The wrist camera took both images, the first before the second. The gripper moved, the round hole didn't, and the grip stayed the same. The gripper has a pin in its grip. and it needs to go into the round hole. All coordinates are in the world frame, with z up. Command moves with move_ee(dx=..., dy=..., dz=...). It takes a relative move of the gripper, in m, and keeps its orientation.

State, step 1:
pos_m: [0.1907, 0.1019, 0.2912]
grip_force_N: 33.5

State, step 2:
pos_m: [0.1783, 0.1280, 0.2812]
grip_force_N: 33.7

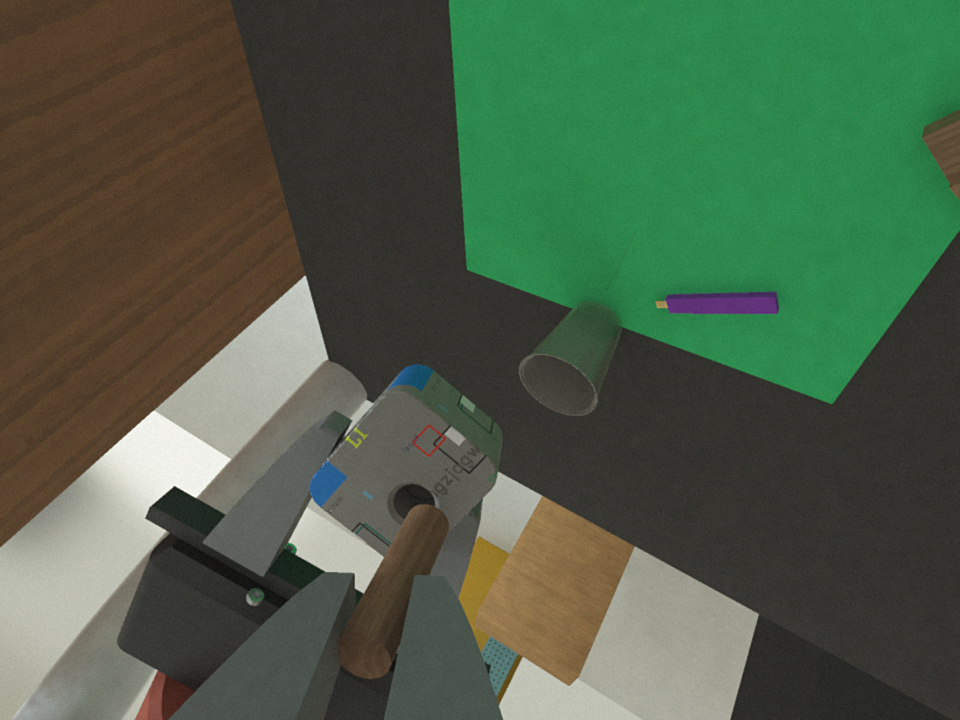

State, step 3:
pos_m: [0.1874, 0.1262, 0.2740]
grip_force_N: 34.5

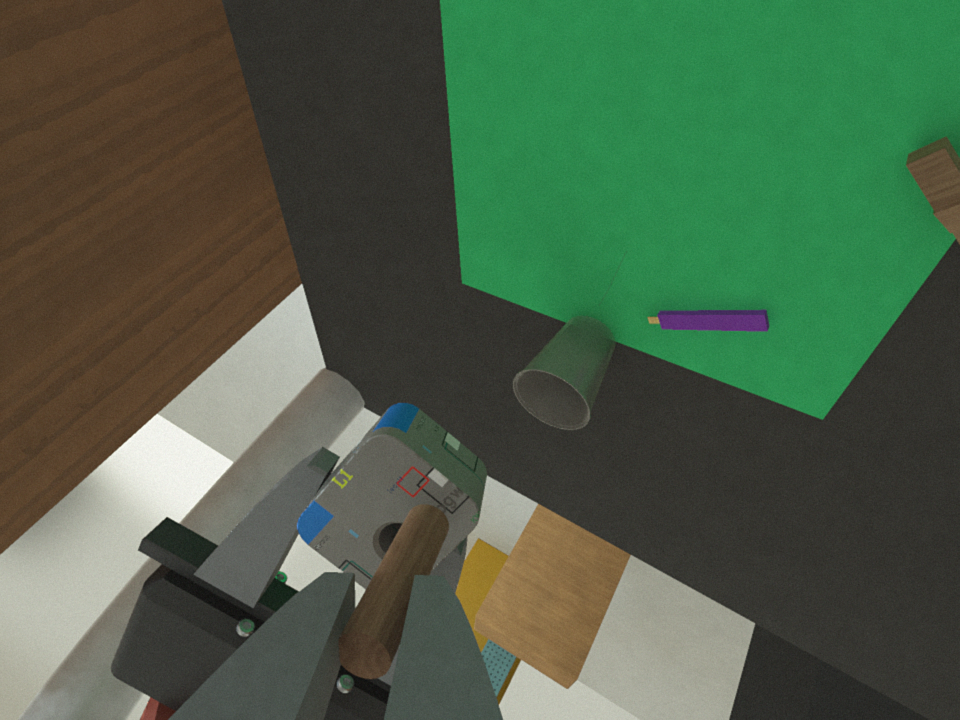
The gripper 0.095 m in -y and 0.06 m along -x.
move_ee(dx=-0.0600, dy=-0.0950, dz=0.0000)
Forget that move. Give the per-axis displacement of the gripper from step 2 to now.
[0.0091, -0.0018, -0.0072]
